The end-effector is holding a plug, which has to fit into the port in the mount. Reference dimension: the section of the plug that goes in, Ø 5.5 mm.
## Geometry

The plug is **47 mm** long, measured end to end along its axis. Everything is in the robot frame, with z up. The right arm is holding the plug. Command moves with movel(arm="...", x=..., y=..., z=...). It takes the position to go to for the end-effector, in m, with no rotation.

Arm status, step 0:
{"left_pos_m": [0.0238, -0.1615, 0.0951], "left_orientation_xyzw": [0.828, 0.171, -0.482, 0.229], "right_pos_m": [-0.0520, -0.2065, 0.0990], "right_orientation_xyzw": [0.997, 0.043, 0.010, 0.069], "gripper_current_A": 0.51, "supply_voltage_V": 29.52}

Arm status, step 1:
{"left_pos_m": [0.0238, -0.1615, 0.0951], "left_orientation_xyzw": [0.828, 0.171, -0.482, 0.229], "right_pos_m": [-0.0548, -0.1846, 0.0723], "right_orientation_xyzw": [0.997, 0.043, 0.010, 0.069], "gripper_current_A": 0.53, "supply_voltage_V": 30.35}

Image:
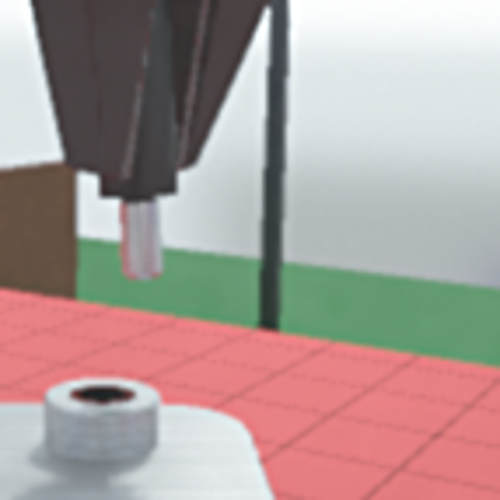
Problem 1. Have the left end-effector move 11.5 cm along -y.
movel(arm="left", x=0.0238, y=-0.2765, z=0.0951)
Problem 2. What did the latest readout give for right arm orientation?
[0.997, 0.043, 0.010, 0.069]
